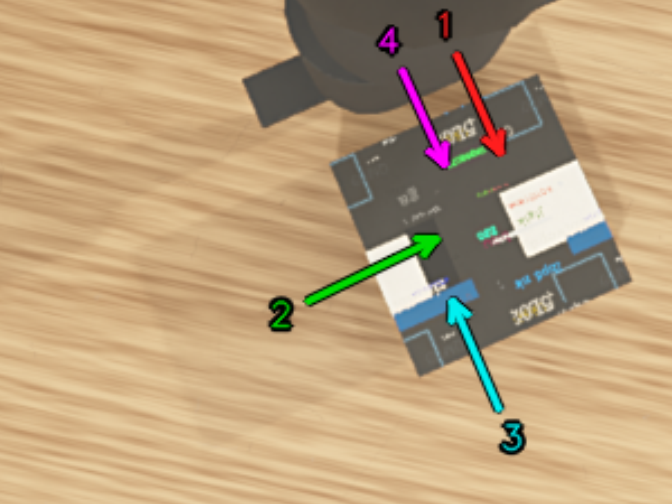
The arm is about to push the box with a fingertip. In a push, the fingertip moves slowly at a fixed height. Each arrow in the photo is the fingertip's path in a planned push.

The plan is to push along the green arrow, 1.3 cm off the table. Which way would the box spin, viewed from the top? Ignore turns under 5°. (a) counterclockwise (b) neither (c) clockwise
b

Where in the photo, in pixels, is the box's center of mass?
(473, 222)

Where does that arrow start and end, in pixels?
From (308, 301) to (436, 239)
